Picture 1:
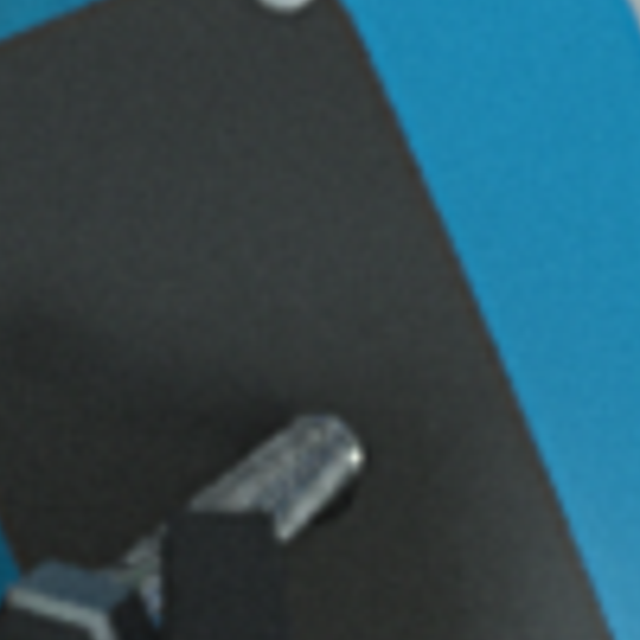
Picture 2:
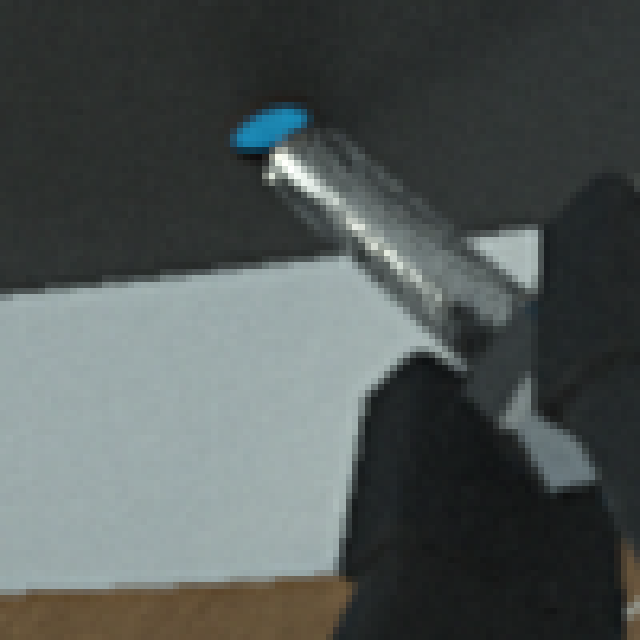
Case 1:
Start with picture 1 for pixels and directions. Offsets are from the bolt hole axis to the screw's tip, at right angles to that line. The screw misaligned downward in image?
No

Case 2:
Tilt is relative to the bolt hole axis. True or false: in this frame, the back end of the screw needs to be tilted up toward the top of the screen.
True

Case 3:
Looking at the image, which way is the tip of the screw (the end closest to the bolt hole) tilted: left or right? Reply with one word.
right

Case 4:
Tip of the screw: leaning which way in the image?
Right

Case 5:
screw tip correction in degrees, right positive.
-29
